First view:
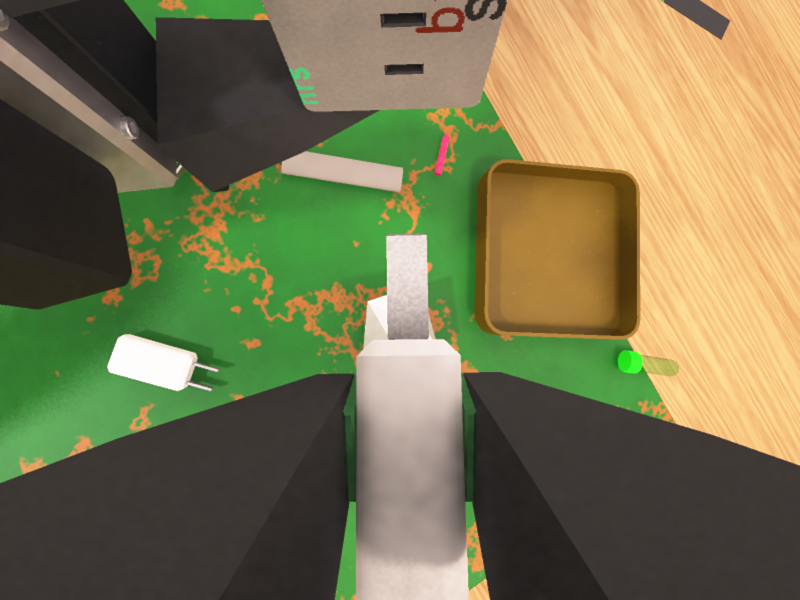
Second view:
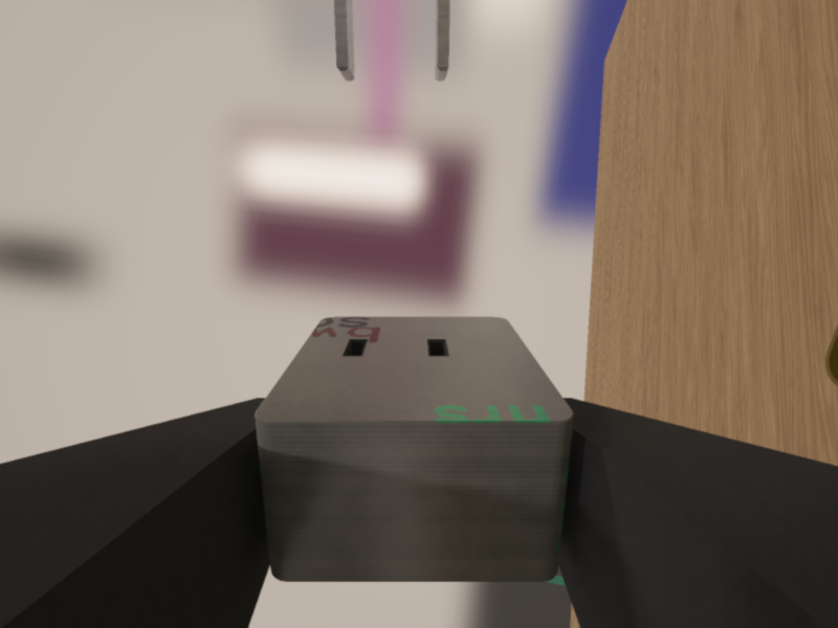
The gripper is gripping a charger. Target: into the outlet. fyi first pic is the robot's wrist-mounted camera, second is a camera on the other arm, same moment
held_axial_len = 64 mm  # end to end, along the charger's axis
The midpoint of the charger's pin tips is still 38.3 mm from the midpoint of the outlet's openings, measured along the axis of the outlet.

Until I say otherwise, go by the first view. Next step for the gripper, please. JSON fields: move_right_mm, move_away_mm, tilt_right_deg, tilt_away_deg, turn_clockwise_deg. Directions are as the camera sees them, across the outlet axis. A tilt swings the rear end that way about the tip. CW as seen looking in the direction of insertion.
{"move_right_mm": 0.0, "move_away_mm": 0.0, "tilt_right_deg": 0, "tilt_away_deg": 0, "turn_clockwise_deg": 0}
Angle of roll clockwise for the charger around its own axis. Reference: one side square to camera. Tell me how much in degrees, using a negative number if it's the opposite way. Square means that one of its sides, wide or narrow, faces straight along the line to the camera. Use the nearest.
0
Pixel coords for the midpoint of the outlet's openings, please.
(403, 46)
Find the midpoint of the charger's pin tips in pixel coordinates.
(406, 245)
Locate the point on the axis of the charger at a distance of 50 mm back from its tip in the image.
(411, 556)
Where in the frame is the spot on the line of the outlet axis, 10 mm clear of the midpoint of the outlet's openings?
(404, 95)
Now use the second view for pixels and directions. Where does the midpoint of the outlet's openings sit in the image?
(396, 347)
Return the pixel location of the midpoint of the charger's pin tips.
(393, 76)
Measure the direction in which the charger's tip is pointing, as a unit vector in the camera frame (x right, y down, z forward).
[0.00, 0.97, 0.26]
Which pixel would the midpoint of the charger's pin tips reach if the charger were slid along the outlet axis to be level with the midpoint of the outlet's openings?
(396, 347)
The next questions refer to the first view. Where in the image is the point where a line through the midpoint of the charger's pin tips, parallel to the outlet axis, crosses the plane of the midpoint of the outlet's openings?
(403, 46)
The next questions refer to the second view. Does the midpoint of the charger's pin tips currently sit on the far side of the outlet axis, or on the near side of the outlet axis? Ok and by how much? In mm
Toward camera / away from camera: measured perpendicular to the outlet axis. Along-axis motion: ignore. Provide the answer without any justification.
0.0 mm
